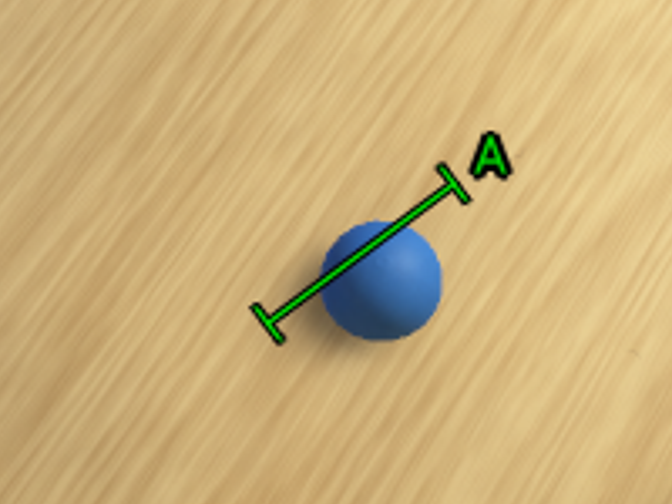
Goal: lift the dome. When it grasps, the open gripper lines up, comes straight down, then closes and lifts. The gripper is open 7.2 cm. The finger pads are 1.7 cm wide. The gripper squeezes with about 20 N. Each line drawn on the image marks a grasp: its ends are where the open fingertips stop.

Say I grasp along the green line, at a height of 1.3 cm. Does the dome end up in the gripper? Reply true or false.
false
